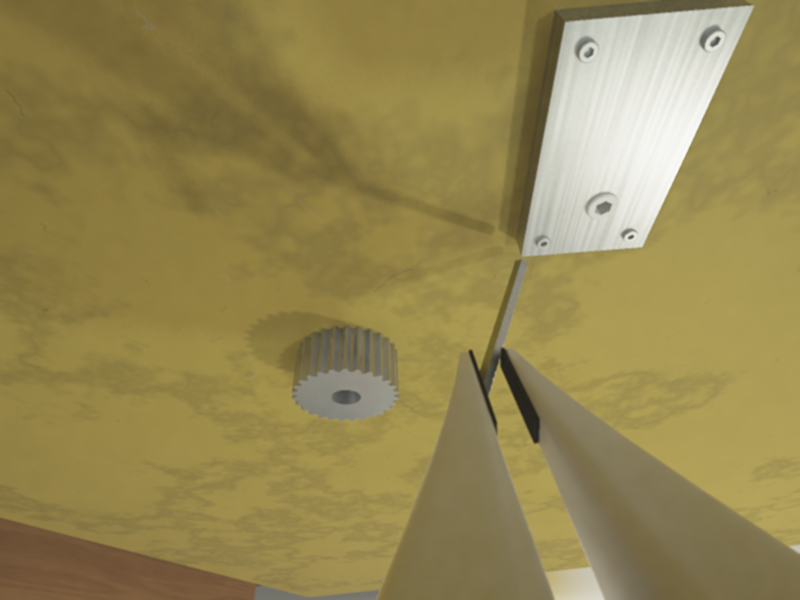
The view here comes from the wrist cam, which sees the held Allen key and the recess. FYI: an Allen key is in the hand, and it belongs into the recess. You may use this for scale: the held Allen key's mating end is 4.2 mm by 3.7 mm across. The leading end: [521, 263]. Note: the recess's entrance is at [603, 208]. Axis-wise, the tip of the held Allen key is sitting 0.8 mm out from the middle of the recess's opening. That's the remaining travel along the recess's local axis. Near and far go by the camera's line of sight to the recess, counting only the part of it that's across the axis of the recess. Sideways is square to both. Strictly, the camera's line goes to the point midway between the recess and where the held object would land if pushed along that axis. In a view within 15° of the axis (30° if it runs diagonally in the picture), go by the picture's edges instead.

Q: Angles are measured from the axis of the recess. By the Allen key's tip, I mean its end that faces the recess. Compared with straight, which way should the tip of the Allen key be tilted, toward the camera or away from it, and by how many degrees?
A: Toward the camera, 13°

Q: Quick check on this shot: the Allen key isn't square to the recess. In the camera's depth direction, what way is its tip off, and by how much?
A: Away from the camera, 13°

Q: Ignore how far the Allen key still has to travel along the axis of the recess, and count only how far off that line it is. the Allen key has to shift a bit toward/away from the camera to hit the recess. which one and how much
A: toward, 7.0 mm

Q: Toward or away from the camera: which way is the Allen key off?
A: Away from the camera

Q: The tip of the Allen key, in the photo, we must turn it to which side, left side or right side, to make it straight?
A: left

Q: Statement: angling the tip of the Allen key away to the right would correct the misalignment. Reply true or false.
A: false
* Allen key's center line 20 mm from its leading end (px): [506, 311]
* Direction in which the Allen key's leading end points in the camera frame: [0.36, -0.70, 0.62]
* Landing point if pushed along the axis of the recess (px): [520, 261]
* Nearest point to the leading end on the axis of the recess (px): [604, 210]
